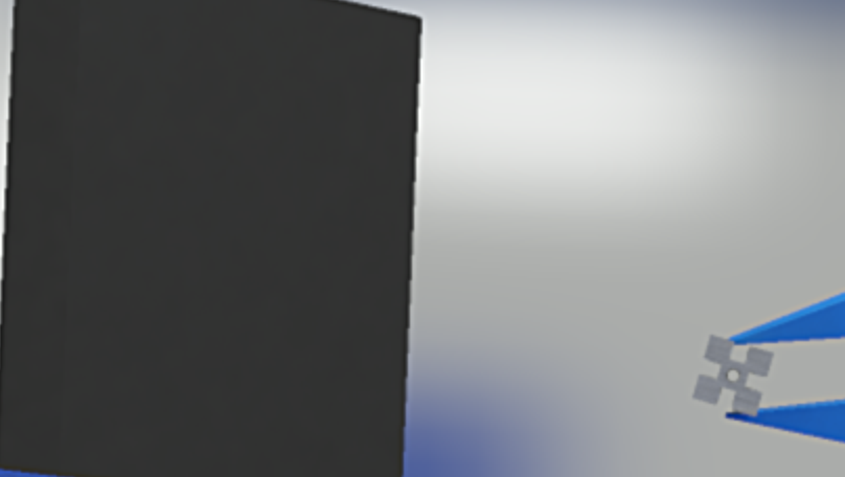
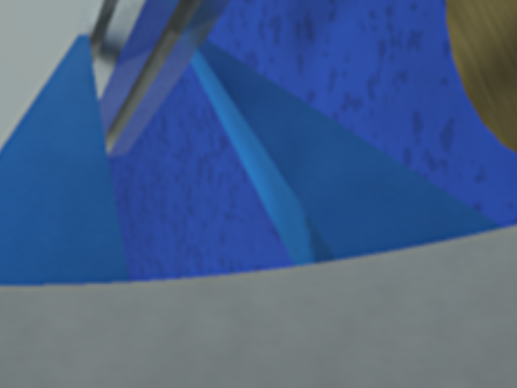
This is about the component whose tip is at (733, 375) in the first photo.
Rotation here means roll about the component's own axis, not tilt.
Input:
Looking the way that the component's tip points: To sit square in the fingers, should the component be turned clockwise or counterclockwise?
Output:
Clockwise
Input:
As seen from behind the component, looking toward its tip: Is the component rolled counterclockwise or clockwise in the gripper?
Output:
Counterclockwise
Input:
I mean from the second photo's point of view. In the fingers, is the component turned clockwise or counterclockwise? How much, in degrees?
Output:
Counterclockwise, 13.7°
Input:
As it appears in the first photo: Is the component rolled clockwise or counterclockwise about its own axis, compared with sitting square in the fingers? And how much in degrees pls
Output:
Clockwise, 13.7°
